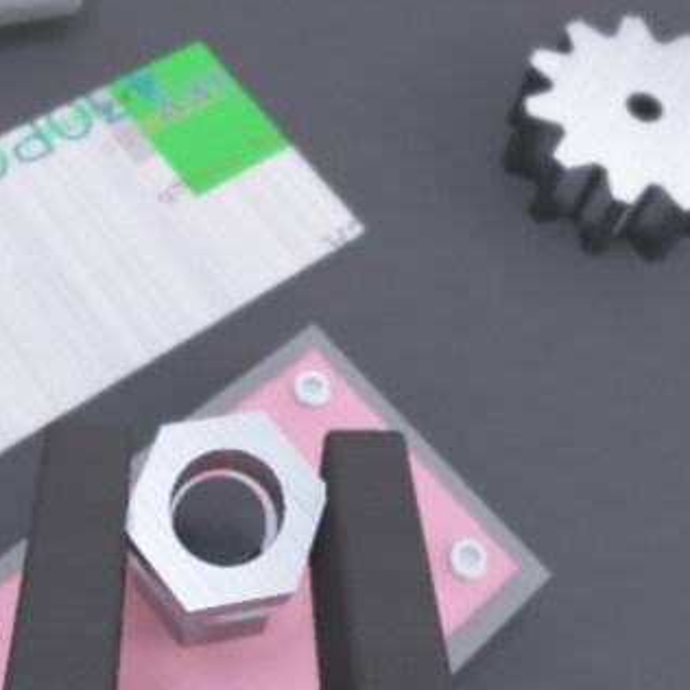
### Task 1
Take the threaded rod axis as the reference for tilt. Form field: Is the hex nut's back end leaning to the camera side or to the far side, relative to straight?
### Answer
The back end leans 8° to the camera side.

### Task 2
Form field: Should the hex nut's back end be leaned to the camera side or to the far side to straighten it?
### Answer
The back end should be leaned 8° to the far side.

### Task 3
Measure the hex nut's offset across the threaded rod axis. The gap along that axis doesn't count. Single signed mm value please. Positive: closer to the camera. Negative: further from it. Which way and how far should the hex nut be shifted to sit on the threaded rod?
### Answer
-5.2

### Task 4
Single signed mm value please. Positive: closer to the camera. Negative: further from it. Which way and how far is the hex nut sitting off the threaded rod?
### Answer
5.2

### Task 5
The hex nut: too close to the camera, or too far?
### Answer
Too close
